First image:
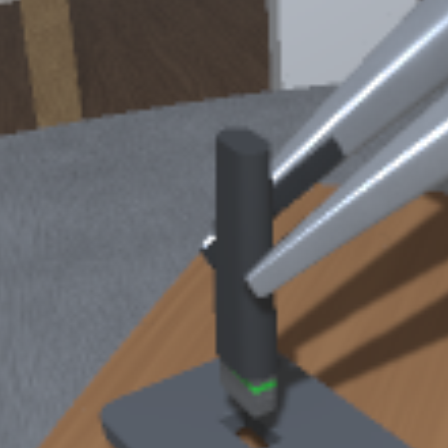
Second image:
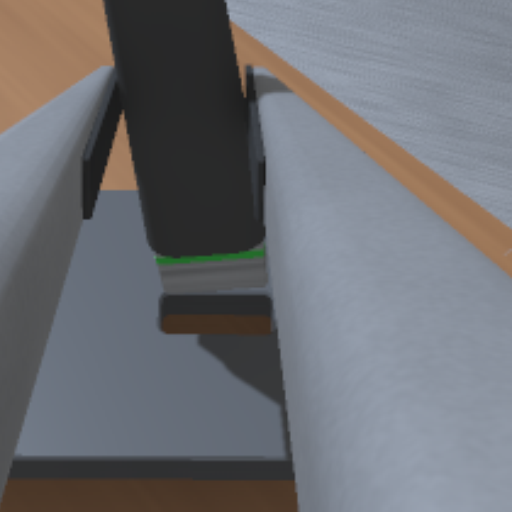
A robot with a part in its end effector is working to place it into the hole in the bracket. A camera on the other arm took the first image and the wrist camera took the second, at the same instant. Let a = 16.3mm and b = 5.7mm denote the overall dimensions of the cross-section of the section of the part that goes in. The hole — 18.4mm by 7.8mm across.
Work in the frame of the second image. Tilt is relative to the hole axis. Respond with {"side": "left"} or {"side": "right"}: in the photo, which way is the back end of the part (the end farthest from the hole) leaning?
{"side": "left"}

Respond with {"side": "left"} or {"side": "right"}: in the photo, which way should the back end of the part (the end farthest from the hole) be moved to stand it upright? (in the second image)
{"side": "right"}

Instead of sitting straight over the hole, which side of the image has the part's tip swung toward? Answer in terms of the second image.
Right
